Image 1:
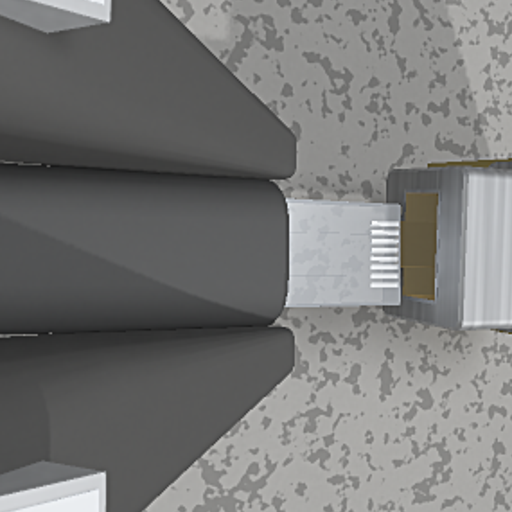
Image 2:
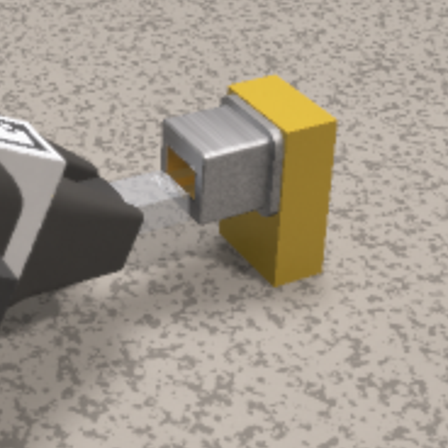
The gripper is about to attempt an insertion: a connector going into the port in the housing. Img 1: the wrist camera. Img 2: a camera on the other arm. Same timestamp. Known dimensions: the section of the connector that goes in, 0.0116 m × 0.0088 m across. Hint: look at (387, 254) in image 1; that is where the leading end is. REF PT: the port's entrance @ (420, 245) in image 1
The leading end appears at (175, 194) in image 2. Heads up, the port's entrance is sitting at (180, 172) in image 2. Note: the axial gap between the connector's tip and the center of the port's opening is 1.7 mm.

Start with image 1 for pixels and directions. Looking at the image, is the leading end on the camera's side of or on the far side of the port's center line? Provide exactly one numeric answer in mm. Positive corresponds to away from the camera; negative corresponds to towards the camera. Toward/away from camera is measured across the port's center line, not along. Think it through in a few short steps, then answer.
Image 1: leading end at (387, 254), port at (420, 245)
Image 2: leading end at (175, 194), port at (180, 172)
Let g be the gap along the axis, d the offset away from image 1's camera, and s the offset downward in image 1
s ≈ 1.1 mm
In image 1 it looks 3.8 mm out along the axis: 0.85 g + 0.53 d = 3.8
In image 2 it looks 4.3 mm across the axis (down is positive): 0.83 d + 0.55 s = 4.3
Solving: g = 1.7 mm, d = 4.5 mm
=> 4.5
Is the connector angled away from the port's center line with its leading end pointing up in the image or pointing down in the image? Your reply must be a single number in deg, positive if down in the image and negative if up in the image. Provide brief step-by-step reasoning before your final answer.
Leading end at (387, 254)
30 mm back along its center line: (123, 250)
If it were straight, that would be at (123, 250)
The difference has a component of 0.0 px down in the image
At about 10.08 px/mm, that's 0.0 / 10.08 = 0.0 mm
Its rear end leans asin(0.0 / 30) = 0° that way
=> 0
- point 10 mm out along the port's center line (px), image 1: (342, 244)
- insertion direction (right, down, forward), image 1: [0.81, 0.01, 0.58]
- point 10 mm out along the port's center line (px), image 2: (139, 182)
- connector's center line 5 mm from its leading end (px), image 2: (155, 199)
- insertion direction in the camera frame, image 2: [0.91, -0.18, 0.37]
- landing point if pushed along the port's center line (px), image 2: (182, 192)
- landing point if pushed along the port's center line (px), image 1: (400, 254)
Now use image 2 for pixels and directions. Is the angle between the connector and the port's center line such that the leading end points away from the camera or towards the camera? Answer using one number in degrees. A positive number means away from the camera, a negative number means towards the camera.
0
